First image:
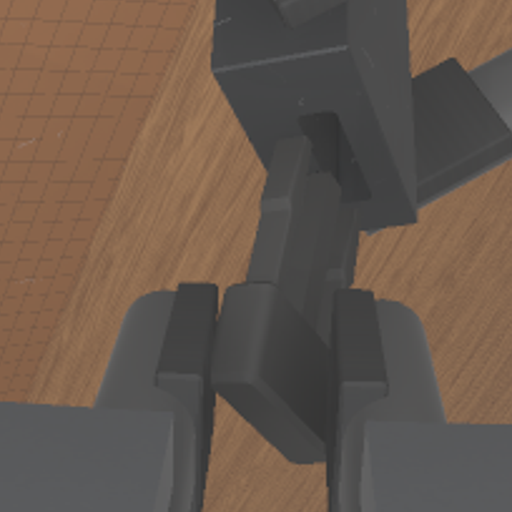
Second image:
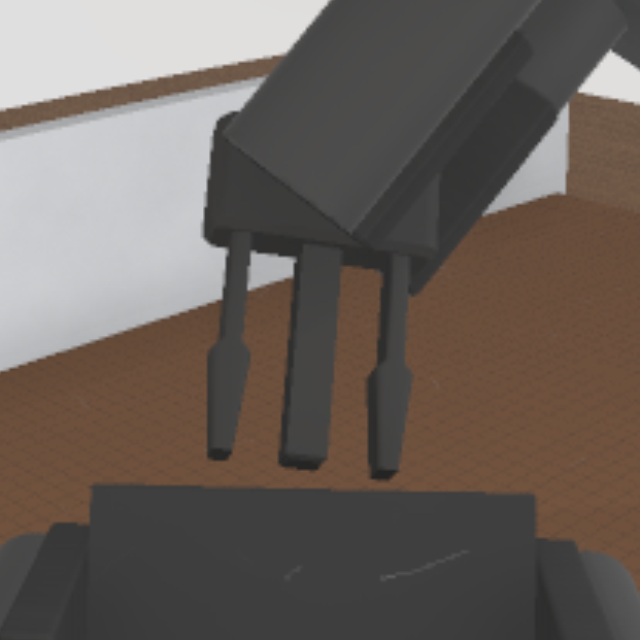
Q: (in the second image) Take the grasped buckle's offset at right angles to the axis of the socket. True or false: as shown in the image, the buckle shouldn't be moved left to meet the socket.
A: False

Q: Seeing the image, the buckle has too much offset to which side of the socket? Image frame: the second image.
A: The right

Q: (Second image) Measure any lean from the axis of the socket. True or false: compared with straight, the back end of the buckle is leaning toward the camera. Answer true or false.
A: false

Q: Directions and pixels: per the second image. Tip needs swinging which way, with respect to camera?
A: Away from the camera.

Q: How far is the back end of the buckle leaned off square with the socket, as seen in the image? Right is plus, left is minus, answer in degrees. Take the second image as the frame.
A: 3.2°

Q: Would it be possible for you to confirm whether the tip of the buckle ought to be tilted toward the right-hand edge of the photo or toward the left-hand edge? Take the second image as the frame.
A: It ought to be tilted toward the right-hand edge.

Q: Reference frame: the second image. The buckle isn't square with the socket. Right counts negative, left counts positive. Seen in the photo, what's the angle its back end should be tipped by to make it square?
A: 3.2°

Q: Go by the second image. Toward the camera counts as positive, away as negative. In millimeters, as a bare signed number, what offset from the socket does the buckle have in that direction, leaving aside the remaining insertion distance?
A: -2.3

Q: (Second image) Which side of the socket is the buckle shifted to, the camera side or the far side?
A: The far side, 2.3 mm.

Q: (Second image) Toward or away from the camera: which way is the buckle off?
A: Away from the camera
